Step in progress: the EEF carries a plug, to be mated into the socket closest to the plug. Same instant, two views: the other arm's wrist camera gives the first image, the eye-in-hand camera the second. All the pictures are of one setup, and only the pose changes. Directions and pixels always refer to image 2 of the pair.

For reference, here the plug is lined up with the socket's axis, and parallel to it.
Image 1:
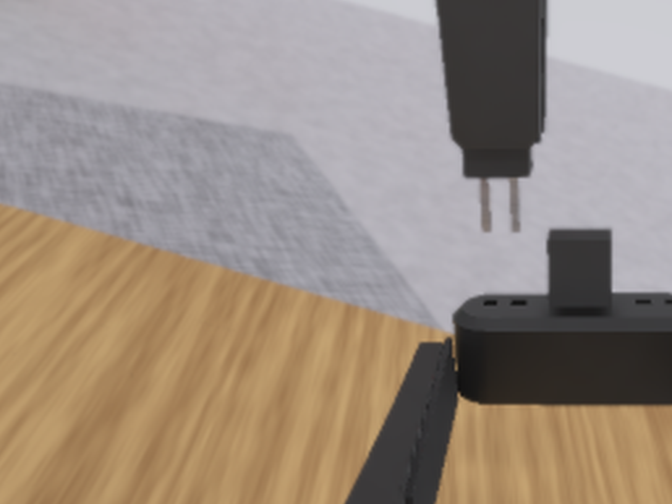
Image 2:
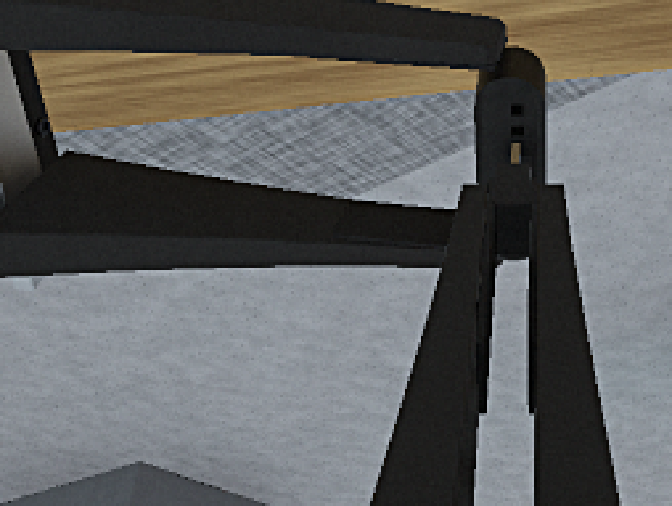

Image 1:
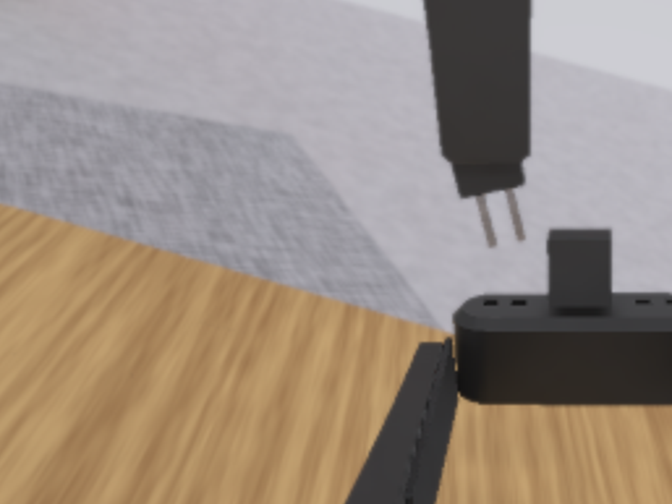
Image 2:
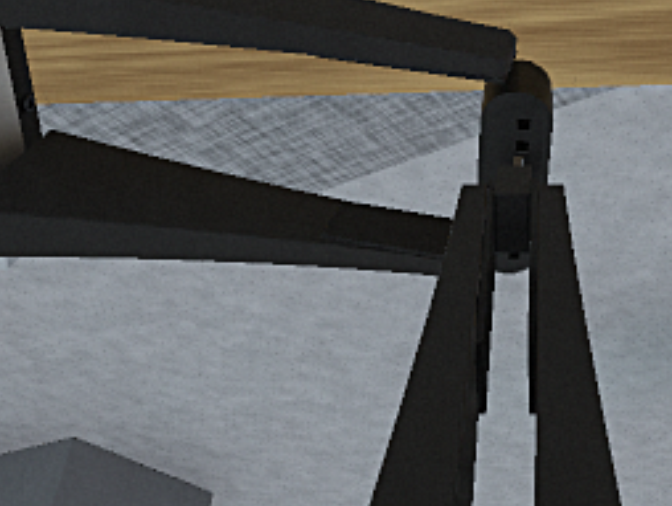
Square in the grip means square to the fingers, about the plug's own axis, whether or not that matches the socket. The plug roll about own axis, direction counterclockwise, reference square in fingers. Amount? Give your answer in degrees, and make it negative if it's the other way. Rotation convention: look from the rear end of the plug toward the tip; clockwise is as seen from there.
0
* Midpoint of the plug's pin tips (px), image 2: (518, 171)
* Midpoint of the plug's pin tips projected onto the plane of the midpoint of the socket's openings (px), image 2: (519, 140)
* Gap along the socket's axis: 11.4 mm

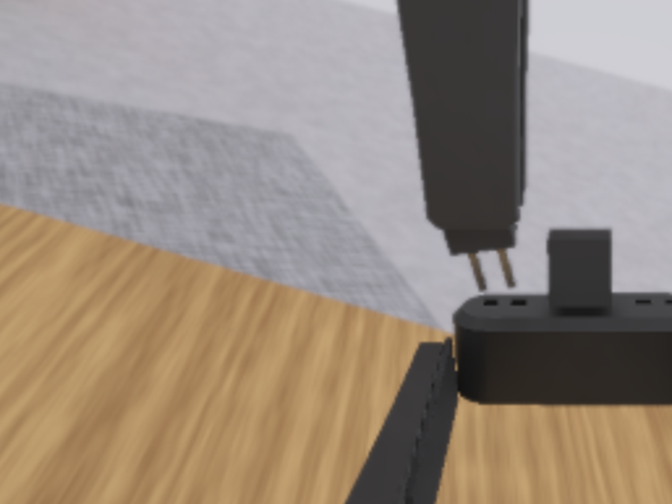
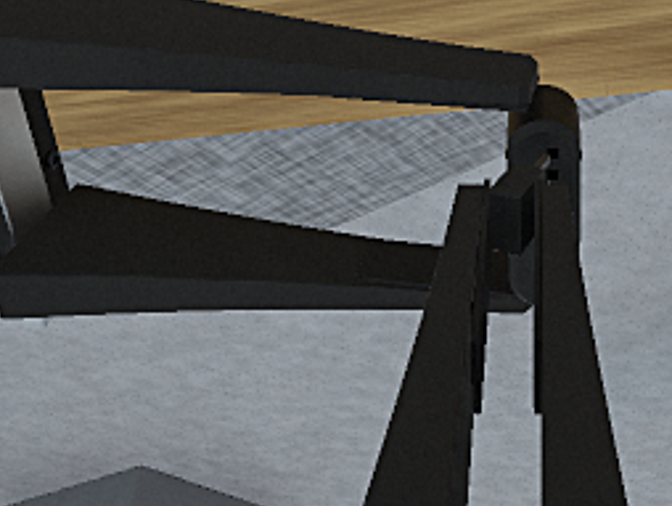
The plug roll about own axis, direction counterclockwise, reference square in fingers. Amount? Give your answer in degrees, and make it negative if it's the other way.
-1
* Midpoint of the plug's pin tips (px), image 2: (546, 170)
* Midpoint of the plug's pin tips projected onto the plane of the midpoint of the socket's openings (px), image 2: (546, 161)
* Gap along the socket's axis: 3.2 mm

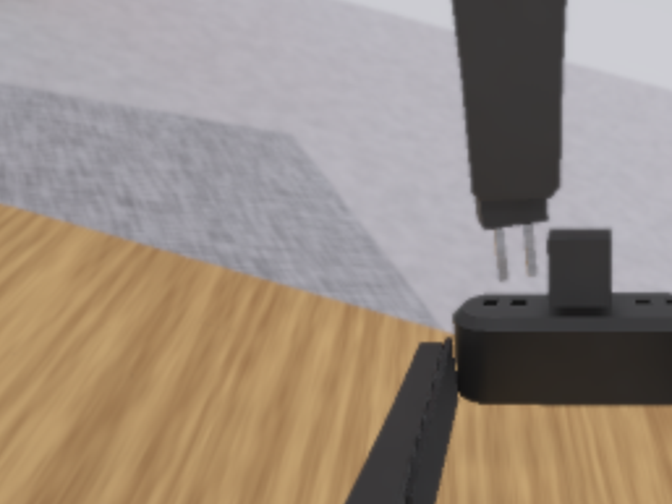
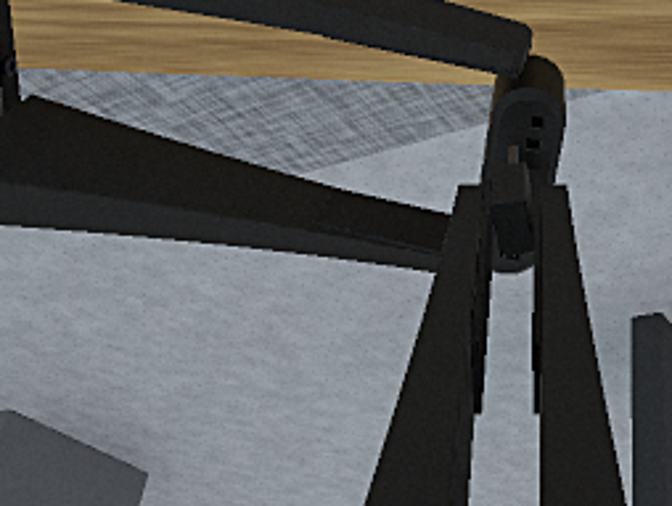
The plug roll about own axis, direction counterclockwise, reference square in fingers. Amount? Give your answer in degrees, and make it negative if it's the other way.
8
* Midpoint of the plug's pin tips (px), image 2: (515, 161)
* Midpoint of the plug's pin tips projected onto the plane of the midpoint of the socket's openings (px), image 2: (516, 144)
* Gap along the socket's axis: 6.0 mm

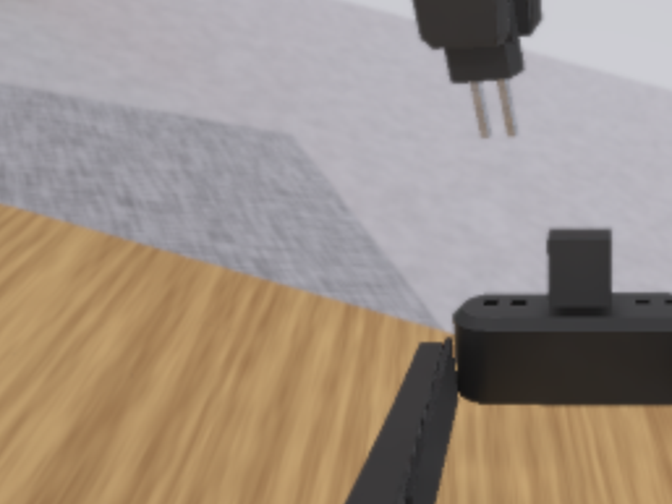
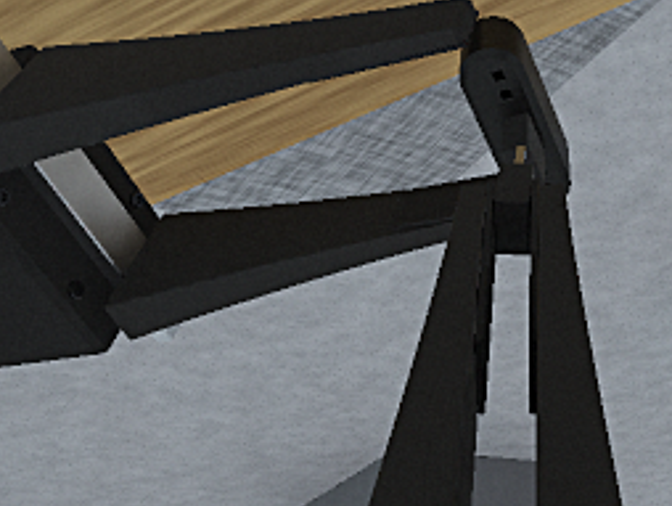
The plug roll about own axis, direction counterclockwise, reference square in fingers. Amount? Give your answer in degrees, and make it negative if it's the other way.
0
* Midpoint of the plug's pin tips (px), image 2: (521, 161)
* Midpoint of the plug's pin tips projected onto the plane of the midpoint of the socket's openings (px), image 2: (520, 80)
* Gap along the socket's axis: 29.0 mm
